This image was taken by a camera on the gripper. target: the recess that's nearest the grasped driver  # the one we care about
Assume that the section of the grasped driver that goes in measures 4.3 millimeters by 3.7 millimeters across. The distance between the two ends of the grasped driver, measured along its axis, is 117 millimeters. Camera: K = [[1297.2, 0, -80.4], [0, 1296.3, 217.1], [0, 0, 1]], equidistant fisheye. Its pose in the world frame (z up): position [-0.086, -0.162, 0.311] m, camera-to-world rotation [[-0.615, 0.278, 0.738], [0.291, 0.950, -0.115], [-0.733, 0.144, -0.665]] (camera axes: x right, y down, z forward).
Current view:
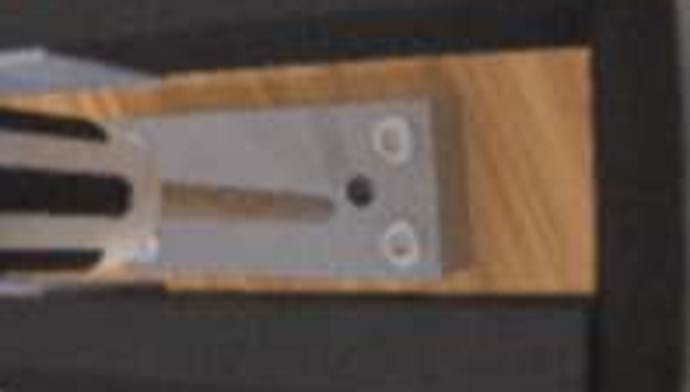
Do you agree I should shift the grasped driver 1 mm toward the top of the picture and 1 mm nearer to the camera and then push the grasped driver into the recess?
Not yet. Tilt the grasped driver's tail end 7 degrees toward the bottom of the picture and 10 degrees further from the camera, pivoting on its tip. Twist it 20 degrees clockwise, as seen from its tail end. Then make that move, and slide it straight in.
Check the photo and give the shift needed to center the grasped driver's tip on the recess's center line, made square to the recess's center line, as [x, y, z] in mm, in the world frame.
[-0.7, -1.0, 0.0]
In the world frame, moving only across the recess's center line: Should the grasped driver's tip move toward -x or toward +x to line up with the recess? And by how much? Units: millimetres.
1 mm -x
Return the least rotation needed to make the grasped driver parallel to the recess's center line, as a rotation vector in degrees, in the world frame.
[-7, 10, 0]
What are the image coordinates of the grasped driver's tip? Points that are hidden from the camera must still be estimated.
[324, 209]
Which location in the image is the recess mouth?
[360, 191]
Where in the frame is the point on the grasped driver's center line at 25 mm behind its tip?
[248, 205]
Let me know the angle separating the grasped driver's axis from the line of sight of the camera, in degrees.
22
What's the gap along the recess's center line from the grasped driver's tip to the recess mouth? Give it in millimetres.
10 mm
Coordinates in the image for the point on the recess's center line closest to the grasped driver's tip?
[325, 200]
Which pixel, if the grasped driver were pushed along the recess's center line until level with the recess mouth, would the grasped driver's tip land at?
[358, 199]
